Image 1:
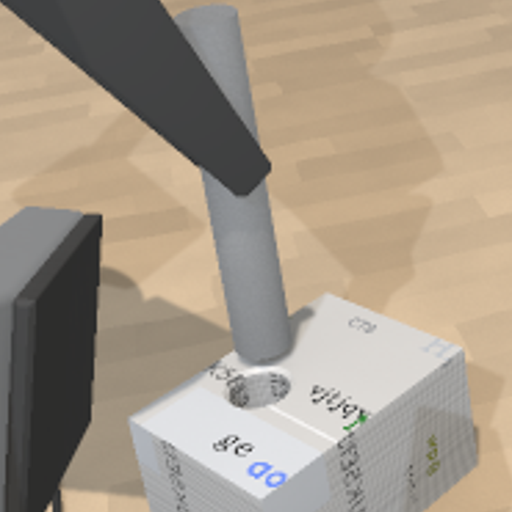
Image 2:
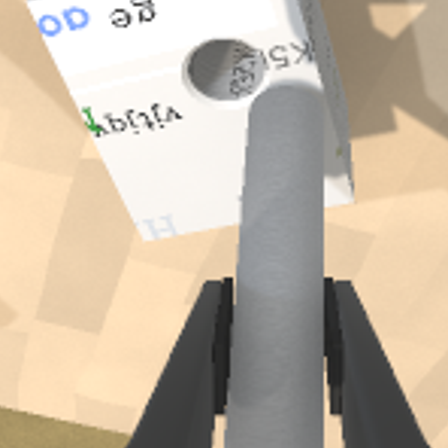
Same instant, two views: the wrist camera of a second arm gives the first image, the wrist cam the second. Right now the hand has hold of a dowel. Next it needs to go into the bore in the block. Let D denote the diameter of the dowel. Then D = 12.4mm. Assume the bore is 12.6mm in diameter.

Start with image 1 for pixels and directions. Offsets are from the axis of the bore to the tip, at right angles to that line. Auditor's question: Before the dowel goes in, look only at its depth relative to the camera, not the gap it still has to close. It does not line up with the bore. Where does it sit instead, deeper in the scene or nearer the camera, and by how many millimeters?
Deeper in the scene, 11.4 mm
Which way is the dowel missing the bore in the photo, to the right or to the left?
It's missing it to the right.
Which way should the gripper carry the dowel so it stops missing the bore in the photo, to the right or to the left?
It should carry it to the left.
